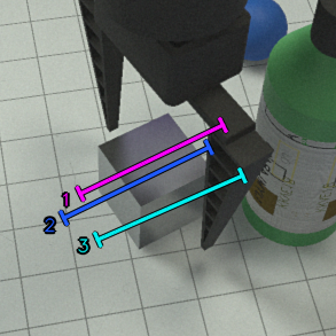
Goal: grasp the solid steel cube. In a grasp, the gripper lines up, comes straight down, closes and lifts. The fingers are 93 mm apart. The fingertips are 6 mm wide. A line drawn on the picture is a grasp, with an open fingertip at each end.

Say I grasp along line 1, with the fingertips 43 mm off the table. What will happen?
It's held firmly, and lifts cleanly.
